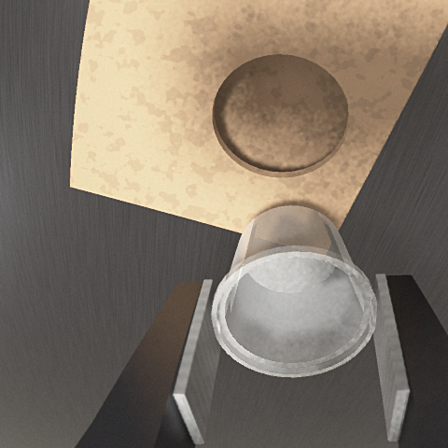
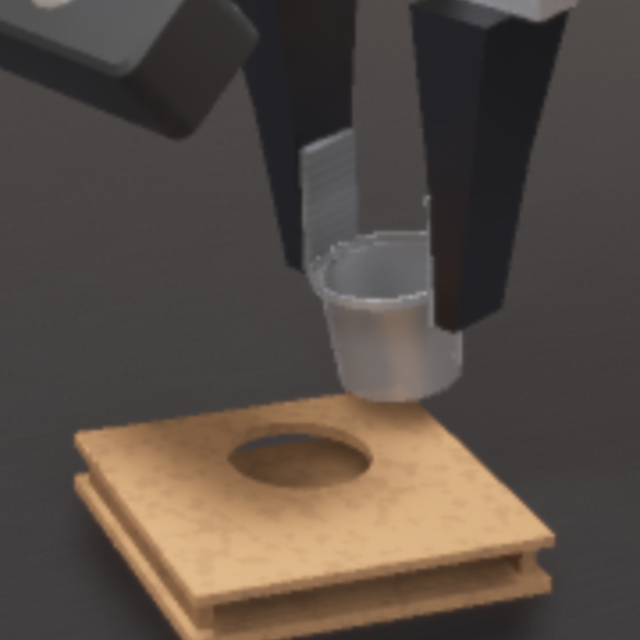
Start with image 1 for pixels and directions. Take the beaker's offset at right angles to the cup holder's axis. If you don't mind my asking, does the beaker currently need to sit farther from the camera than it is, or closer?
closer

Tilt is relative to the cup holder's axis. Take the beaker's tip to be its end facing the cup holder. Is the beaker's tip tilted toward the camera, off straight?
No.

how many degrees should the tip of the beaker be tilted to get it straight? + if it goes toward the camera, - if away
+8°

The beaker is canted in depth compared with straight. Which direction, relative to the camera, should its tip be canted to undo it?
Toward the camera

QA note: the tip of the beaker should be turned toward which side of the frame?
Right

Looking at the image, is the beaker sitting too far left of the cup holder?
No

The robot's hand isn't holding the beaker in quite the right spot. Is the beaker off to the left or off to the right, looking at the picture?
It's off to the right.
